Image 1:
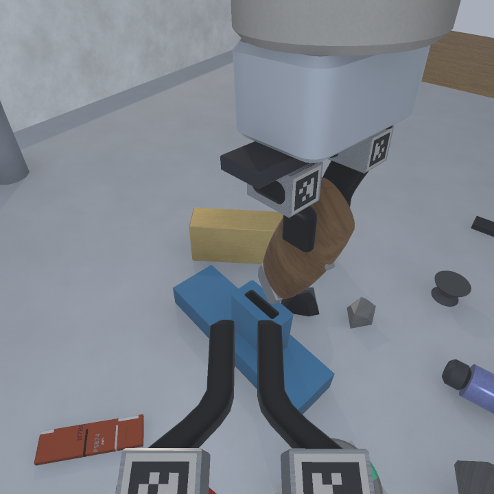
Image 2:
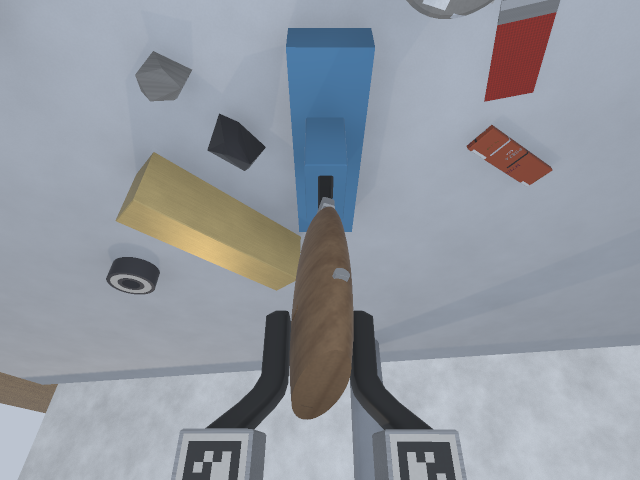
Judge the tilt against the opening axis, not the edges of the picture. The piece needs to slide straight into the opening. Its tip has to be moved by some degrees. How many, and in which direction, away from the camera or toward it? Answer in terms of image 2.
21.8 degrees, toward the camera.
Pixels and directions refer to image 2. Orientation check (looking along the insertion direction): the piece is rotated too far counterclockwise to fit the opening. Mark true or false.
False
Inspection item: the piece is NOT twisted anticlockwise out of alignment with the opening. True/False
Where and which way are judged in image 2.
True
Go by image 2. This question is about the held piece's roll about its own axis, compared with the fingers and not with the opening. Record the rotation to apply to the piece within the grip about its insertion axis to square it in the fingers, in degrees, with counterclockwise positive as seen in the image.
+18.3°
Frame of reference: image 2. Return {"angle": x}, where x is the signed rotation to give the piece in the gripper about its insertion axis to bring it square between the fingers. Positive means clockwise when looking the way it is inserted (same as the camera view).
{"angle": -18.3}
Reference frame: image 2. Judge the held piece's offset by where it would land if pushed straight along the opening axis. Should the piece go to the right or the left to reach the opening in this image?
The right
